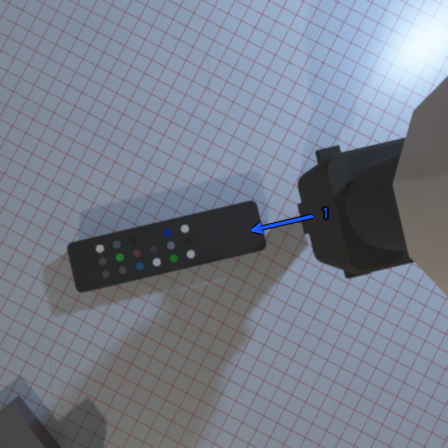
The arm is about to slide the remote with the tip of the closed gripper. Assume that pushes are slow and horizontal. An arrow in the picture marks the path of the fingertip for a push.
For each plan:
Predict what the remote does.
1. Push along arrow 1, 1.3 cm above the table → It slides along with almost no turn.
